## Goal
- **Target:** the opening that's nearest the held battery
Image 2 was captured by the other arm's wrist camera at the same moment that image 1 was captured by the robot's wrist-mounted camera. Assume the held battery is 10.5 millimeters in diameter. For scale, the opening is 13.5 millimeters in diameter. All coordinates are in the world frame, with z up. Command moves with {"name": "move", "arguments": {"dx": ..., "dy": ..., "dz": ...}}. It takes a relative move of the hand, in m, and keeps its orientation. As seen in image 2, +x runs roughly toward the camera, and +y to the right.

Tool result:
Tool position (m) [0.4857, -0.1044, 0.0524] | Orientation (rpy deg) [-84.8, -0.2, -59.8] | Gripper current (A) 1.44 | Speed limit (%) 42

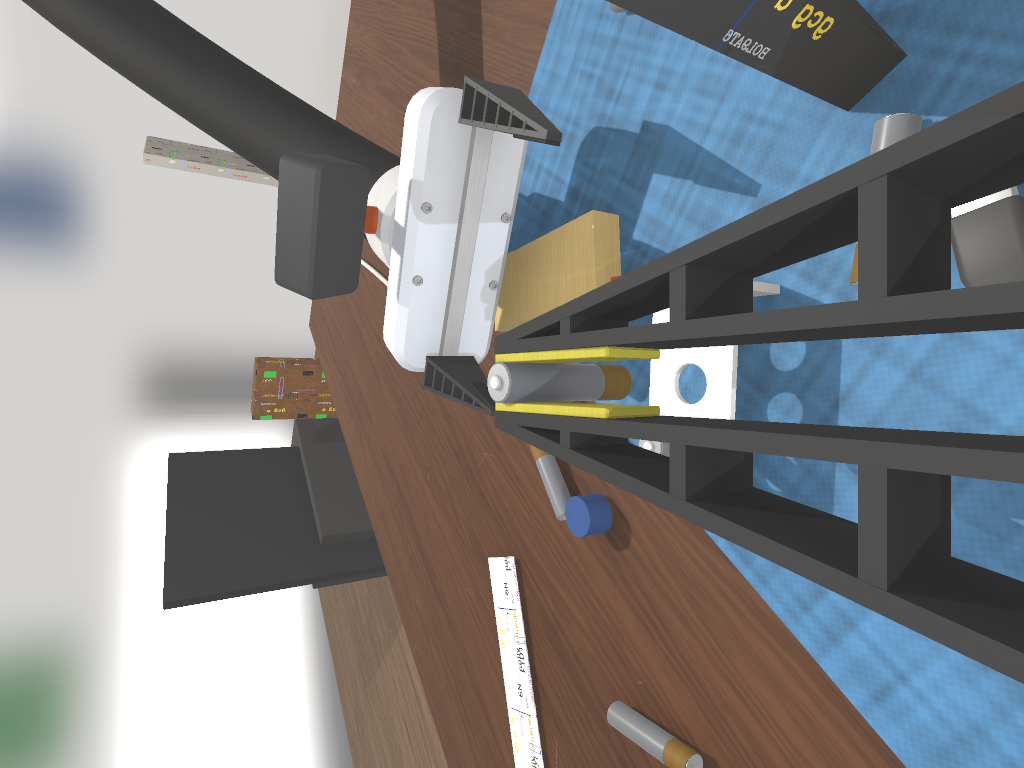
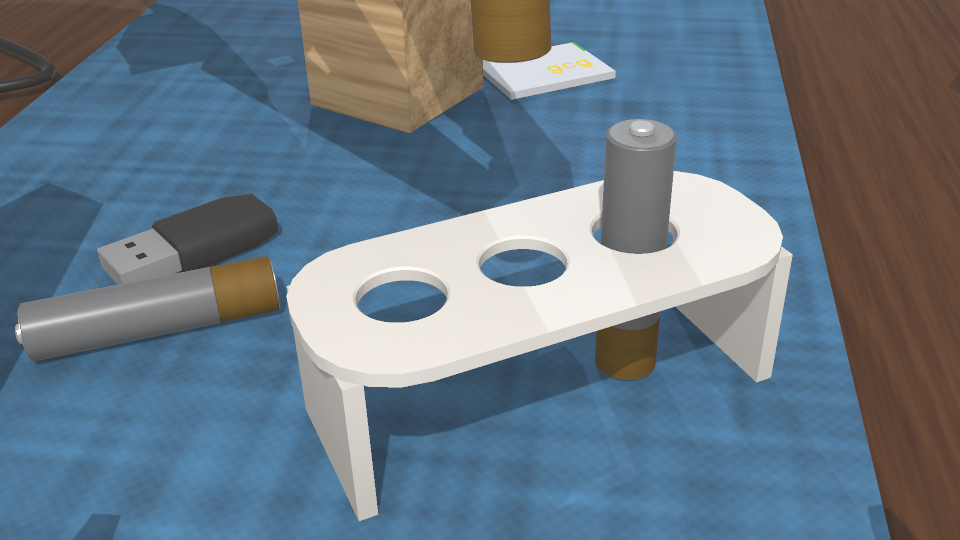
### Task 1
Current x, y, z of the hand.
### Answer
[0.4857, -0.1044, 0.0524]
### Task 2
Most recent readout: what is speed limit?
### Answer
42%
